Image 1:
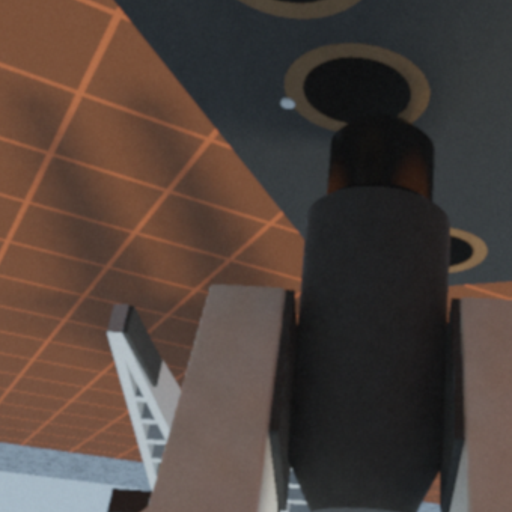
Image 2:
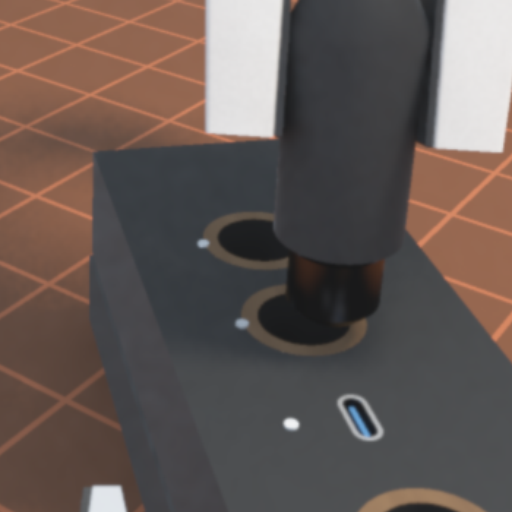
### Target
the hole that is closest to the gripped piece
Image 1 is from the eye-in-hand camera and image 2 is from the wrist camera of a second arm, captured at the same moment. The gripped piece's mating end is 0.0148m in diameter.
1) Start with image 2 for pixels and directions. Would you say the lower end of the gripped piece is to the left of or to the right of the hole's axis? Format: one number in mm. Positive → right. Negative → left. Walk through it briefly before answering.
Tip at (331, 308), hole at (303, 318)
Gap along the axis ≈ 4.5 mm
Pushed straight in, it lands at (328, 331)
Its miss has a component of 26.3 px right
Scale that way ≈ 6.27 px/mm
Offset = 26.3 / 6.27 = 4.2 mm
Final answer: 4.2
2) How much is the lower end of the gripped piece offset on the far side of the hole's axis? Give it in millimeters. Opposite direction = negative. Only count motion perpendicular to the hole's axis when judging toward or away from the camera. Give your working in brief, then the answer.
Image 2: tip at (331, 308), hole at (303, 318)
Image 1: tip at (383, 136), hole at (357, 92)
Let g be the gap along the axis, d the offset away from image 2's camera, and s the offset to the right in image 2
s ≈ 4.2 mm
In image 2 it looks 2.1 mm out along the axis: 0.83 g + 0.56 d - 0.01 s = 2.1
In image 1 it looks 5.5 mm out along the axis: 0.82 g - 0.58 d + 0.03 s = 5.5
Solving: g = 4.5 mm, d = -2.9 mm
Final answer: -2.9
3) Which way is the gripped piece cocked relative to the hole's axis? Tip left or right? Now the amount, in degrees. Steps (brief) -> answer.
Tip at (331, 308)
50 mm back along its center line: (359, 7)
If it were straight, that would be at (364, 9)
The difference has a component of 4.7 px left
At about 7.19 px/mm, that's 4.7 / 7.19 = 0.7 mm
Its back end leans asin(0.7 / 50) = 1° that way, so its tip points right
Final answer: right, 1°
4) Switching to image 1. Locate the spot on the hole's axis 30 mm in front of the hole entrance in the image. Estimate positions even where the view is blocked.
(347, 292)
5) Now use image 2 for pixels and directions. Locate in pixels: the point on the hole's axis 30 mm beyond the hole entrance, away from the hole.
(320, 153)
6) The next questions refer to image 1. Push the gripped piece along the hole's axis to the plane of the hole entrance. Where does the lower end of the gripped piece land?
(384, 108)
